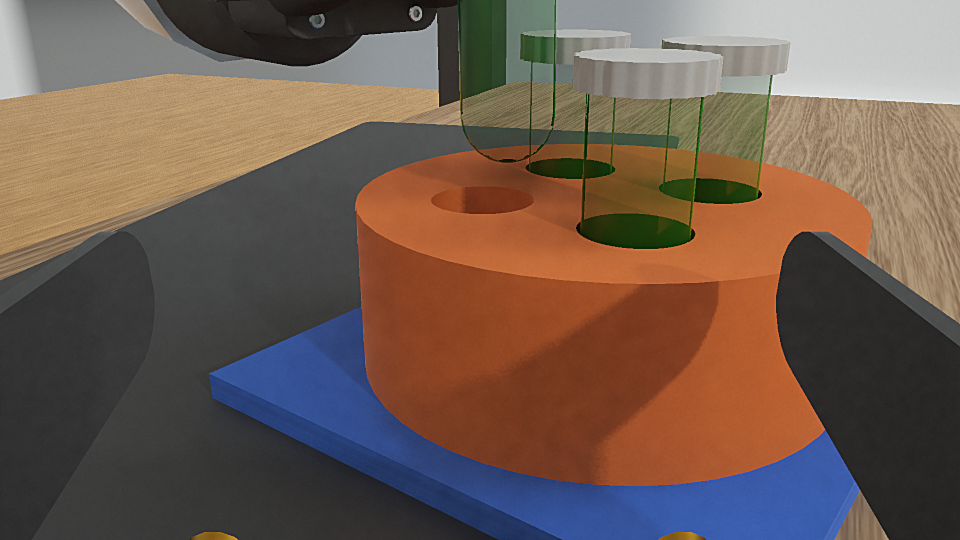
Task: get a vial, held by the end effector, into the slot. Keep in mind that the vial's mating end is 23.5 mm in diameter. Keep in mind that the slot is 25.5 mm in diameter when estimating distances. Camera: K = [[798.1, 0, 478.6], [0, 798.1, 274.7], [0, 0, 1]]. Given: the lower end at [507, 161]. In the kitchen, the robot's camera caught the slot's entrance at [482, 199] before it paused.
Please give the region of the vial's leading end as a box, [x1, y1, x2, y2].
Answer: [498, 158, 516, 163]

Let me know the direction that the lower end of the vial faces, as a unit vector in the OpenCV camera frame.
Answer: [0.02, 0.93, 0.37]

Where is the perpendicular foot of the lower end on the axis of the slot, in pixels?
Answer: [482, 169]

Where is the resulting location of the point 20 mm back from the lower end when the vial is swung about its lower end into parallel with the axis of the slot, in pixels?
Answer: [508, 80]

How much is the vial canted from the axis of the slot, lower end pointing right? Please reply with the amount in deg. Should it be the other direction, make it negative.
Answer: 0.7

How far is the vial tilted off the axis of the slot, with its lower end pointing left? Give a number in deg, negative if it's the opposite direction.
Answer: -0.7

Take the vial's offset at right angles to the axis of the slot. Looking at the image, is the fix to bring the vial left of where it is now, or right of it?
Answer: The fix is to bring it left.

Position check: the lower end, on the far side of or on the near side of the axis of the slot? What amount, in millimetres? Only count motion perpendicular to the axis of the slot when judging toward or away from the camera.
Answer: 10 mm to the far side
